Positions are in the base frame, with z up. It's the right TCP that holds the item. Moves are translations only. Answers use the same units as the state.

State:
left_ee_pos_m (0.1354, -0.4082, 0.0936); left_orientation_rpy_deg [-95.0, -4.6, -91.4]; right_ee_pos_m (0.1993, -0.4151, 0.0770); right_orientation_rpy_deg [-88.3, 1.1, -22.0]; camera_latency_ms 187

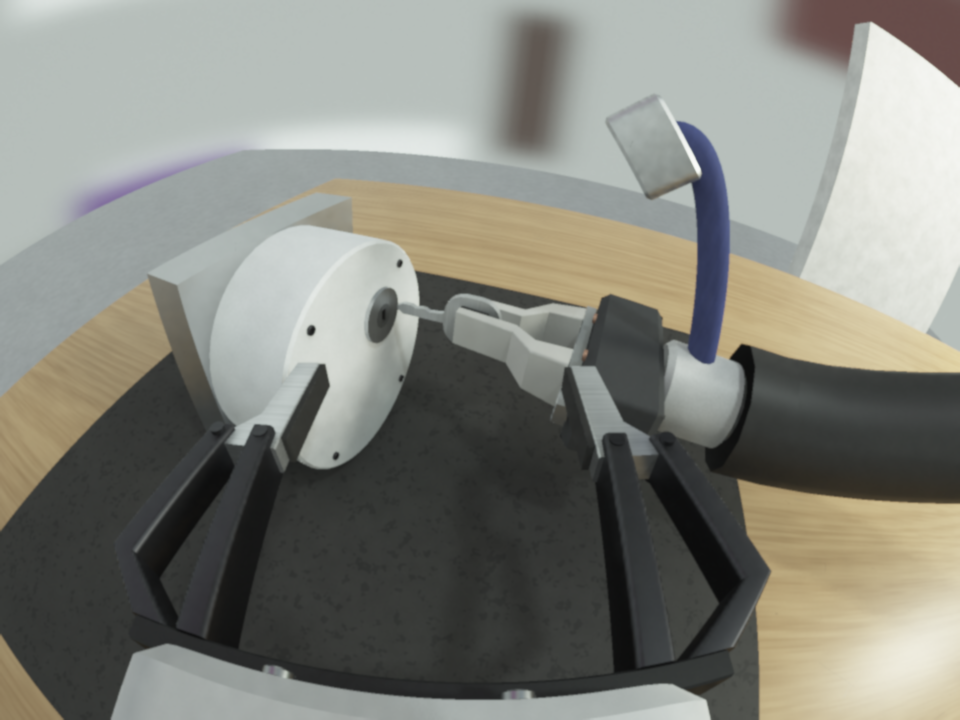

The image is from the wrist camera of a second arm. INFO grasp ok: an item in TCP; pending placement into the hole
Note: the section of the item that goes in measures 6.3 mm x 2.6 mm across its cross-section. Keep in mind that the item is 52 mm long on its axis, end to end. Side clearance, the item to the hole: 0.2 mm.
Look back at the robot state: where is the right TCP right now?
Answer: (0.1993, -0.4151, 0.0770)
